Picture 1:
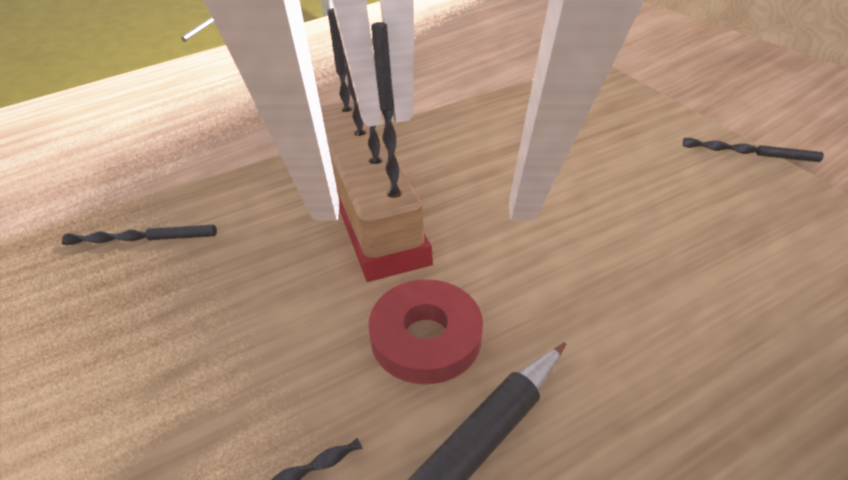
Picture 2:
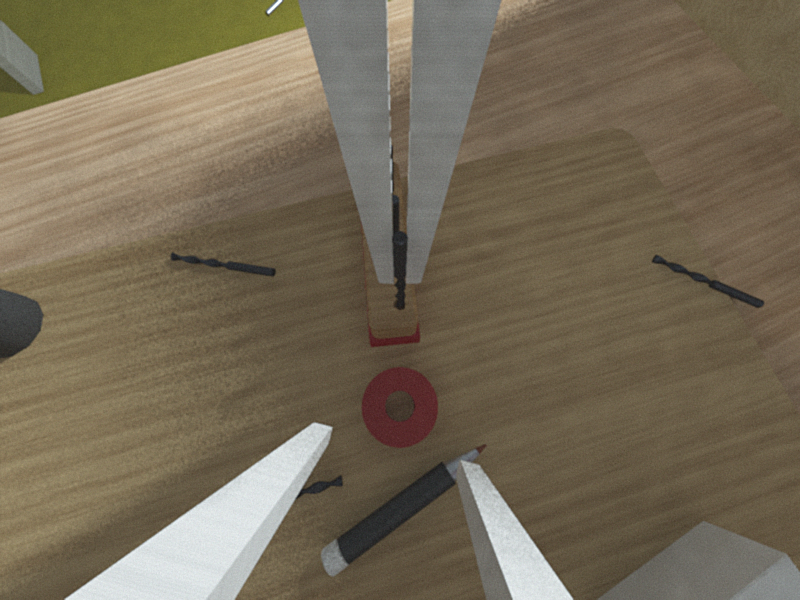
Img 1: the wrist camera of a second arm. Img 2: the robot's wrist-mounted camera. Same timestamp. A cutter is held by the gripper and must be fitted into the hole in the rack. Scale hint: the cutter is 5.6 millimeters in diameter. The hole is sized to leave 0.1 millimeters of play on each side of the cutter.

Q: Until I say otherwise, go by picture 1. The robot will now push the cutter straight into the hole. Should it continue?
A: Yes. It's lined up and straight, so slide it straight in.
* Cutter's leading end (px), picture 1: (394, 192)
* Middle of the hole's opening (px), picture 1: (394, 193)
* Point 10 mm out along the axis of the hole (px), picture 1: (392, 172)
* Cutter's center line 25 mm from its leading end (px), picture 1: (389, 139)
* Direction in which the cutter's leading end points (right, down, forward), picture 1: [0.05, 0.79, 0.62]
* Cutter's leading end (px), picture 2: (399, 304)
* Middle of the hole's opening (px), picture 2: (399, 304)
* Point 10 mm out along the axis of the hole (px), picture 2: (399, 297)
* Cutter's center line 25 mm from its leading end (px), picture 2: (399, 285)
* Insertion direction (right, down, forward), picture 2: [0.00, 0.37, 0.93]
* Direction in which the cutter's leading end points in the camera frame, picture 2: [0.00, 0.37, 0.93]
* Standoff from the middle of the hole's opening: 0.2 mm
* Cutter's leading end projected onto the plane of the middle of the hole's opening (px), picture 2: (399, 304)
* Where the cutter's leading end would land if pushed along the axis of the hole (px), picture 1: (394, 193)
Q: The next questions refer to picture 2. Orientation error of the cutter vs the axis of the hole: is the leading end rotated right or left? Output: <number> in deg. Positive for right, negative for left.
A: 0
